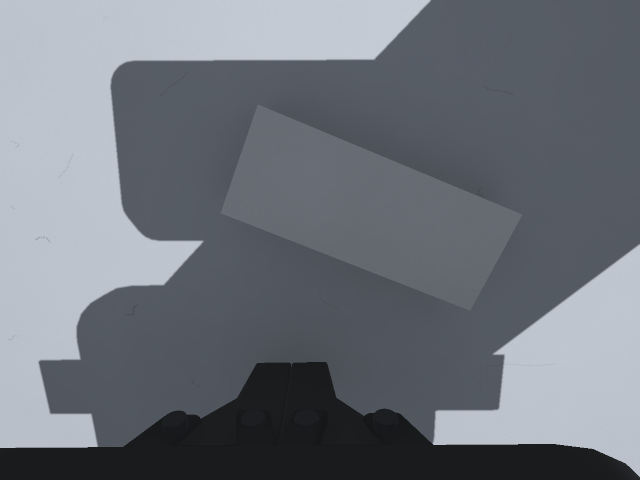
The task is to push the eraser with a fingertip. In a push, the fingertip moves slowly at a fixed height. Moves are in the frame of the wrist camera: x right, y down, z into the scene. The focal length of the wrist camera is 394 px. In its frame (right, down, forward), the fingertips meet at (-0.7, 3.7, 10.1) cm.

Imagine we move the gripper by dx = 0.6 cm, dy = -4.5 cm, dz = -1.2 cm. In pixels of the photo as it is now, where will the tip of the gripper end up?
(317, 205)

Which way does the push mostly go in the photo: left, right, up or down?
up

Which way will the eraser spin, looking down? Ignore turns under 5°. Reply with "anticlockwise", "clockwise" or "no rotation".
clockwise
